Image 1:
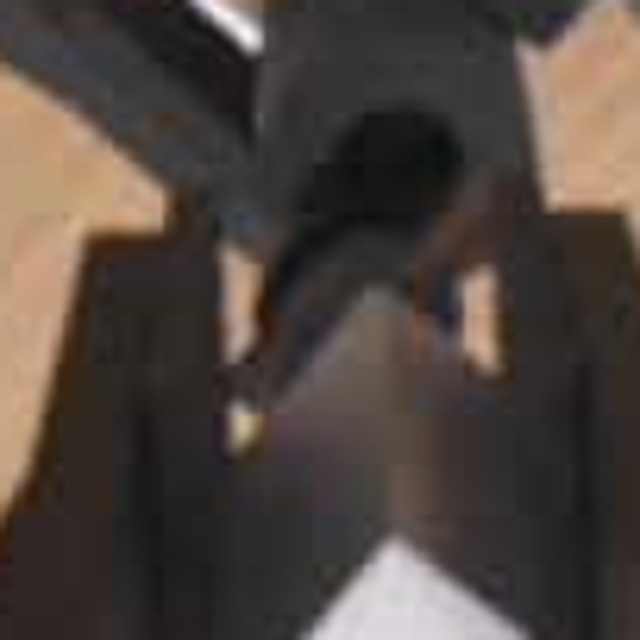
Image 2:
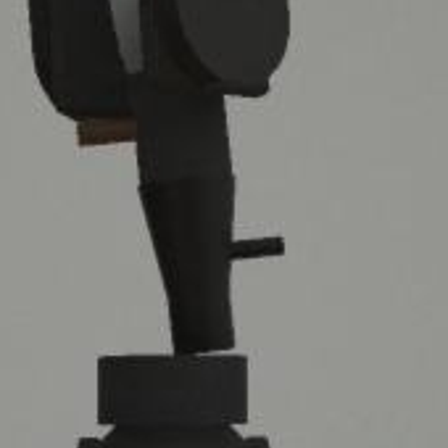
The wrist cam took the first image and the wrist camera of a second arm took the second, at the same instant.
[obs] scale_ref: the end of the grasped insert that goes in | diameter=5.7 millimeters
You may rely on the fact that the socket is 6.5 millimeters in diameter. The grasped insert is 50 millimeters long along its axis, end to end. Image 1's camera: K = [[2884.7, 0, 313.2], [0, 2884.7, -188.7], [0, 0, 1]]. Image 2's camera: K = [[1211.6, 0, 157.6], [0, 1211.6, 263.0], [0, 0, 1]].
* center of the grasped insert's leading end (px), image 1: x=353, y=211
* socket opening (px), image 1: x=398, y=168
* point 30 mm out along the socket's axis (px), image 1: x=429, y=488
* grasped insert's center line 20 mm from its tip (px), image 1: x=359, y=355
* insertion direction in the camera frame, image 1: [-0.01, -0.28, 0.96]
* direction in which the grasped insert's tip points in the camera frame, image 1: [0.00, -0.16, 0.99]
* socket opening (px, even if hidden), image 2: x=172, y=356
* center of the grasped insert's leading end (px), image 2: x=204, y=351
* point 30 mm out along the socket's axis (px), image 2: x=169, y=36
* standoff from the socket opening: 0.5 mm
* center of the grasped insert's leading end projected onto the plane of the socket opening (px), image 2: x=204, y=356
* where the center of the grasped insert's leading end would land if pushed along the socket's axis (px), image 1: x=352, y=207
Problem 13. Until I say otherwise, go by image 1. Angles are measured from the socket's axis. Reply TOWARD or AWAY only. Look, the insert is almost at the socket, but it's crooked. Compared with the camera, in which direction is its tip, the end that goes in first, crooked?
AWAY
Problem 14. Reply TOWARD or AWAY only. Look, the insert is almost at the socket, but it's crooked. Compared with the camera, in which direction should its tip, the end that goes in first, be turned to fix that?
TOWARD
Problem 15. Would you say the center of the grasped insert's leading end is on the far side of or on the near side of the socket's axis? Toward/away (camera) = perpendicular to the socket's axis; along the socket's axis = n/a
far side
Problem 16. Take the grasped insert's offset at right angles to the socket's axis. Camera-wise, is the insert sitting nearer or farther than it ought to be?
farther
